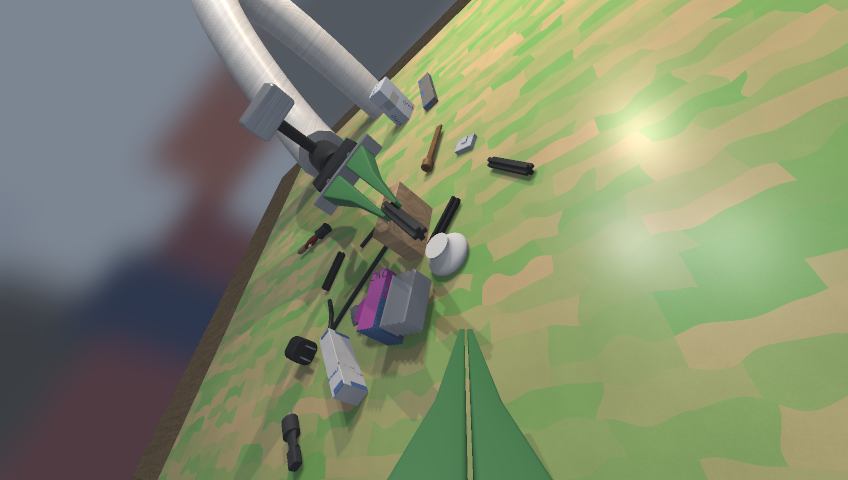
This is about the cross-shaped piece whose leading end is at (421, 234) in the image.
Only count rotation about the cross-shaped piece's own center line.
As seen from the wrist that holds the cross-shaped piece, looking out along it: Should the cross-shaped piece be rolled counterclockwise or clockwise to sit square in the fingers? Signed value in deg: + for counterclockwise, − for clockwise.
-20
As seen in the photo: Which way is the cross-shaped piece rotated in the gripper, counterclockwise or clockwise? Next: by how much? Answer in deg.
Clockwise, 20°
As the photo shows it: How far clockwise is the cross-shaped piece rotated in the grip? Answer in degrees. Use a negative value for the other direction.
20
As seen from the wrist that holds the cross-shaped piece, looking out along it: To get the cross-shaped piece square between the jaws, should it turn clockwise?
Yes
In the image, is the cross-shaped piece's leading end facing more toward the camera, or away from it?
Toward
